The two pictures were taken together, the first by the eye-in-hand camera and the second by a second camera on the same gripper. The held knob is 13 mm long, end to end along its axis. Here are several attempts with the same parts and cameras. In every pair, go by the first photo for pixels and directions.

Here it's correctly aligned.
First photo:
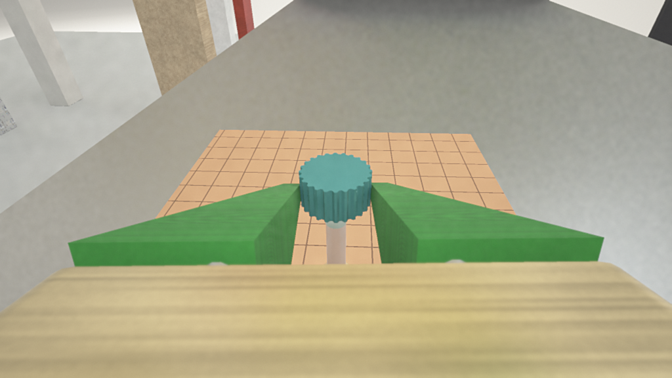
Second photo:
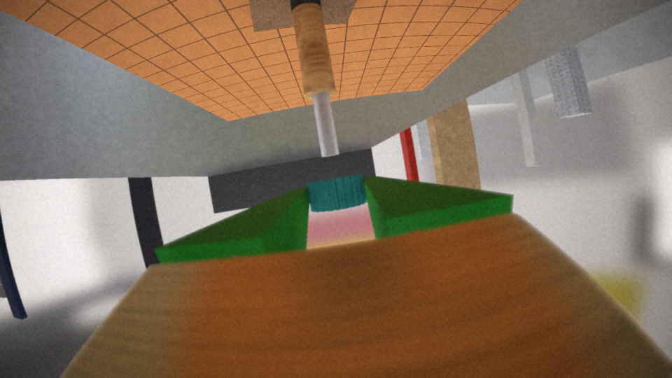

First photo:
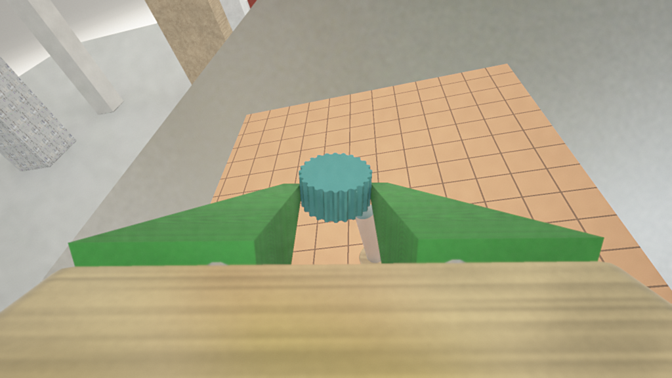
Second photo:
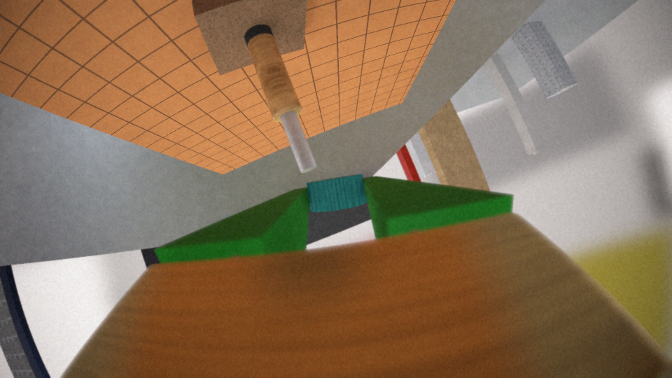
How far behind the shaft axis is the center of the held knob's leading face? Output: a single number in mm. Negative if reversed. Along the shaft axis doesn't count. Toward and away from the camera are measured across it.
1.8

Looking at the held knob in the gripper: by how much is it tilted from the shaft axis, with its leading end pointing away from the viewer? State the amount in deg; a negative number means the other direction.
-5

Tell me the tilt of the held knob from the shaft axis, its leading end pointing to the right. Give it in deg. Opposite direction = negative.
-14
